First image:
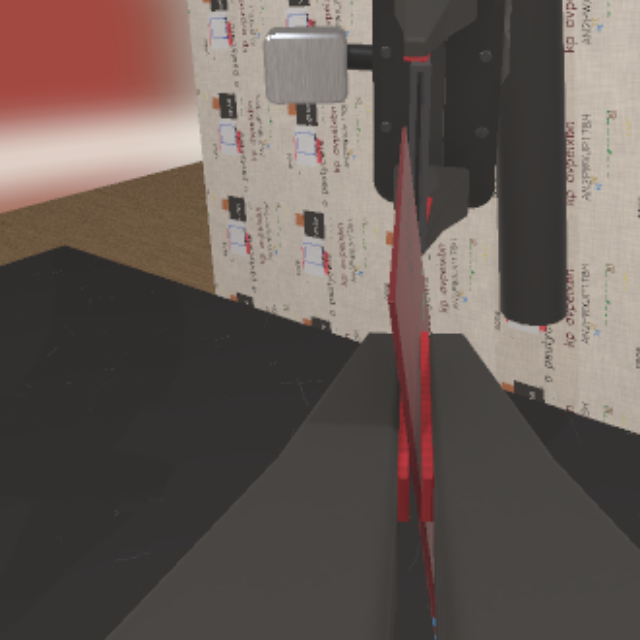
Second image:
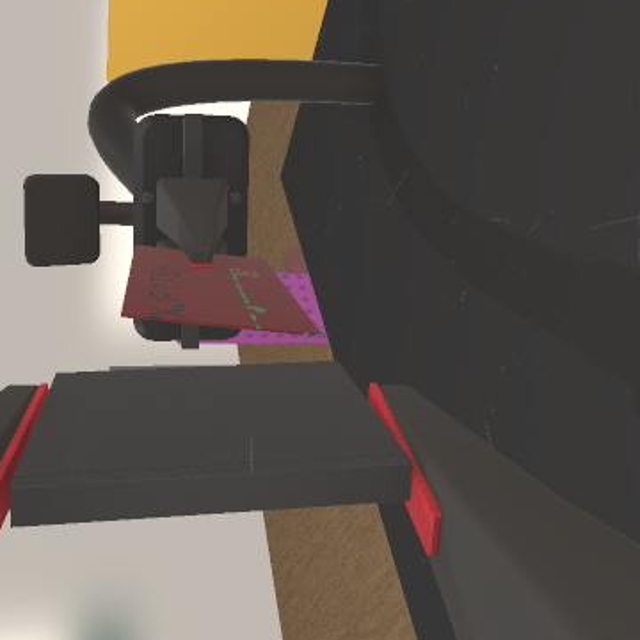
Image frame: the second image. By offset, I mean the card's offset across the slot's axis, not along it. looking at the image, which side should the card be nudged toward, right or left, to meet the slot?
left
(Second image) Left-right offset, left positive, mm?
-8 mm
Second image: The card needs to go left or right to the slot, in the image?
Left
